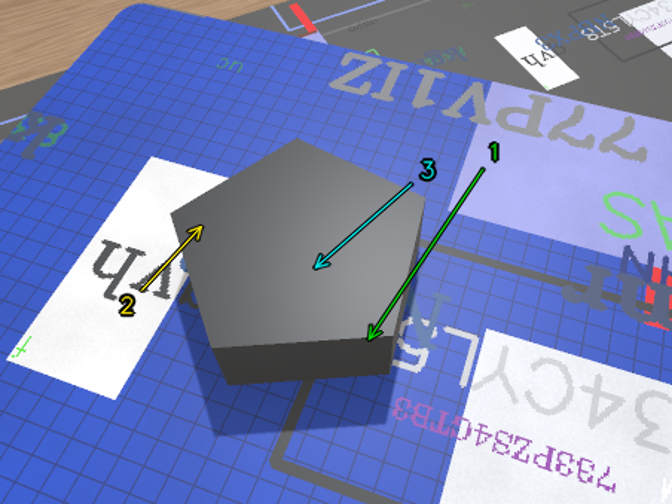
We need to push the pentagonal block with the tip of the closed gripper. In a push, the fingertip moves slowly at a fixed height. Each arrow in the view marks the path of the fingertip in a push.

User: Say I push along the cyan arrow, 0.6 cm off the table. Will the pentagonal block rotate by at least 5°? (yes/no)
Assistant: no
